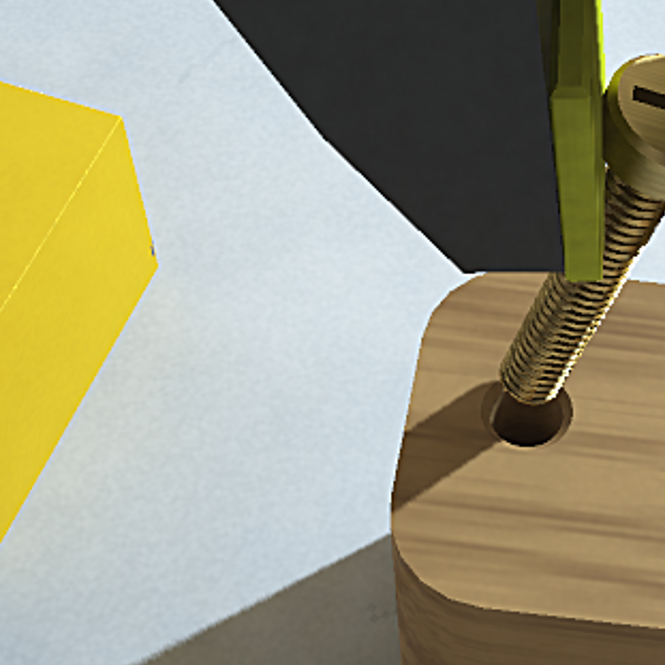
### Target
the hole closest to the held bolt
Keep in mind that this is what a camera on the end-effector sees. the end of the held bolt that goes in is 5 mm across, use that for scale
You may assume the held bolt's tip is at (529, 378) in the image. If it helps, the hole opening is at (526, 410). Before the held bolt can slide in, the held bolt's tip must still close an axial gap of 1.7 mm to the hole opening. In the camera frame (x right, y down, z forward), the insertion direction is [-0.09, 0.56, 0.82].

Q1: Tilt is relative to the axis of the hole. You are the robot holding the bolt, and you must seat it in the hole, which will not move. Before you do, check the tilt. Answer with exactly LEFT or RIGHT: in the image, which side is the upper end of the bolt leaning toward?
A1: RIGHT
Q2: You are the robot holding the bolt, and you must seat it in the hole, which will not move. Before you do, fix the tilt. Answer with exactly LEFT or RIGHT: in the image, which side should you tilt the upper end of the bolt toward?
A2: LEFT
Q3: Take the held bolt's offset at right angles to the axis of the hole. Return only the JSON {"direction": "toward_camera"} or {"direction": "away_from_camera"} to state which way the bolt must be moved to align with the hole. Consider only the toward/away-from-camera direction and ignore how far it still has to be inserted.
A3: {"direction": "toward_camera"}
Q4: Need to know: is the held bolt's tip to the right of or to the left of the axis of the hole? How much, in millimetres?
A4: 0 mm
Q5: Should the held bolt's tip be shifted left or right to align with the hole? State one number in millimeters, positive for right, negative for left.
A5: 0
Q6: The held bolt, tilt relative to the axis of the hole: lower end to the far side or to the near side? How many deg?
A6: 1° to the near side
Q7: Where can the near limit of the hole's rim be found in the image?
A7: (525, 442)
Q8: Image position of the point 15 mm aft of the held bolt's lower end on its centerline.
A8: (591, 268)
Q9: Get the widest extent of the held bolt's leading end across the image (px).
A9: 63
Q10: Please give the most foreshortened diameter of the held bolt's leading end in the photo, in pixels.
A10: 51
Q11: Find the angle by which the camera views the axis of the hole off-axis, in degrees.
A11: 31
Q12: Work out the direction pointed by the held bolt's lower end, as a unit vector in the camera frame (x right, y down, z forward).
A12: [-0.35, 0.54, 0.77]
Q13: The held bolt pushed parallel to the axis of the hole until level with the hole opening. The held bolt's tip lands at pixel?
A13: (528, 390)
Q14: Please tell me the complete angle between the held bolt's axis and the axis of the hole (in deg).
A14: 15
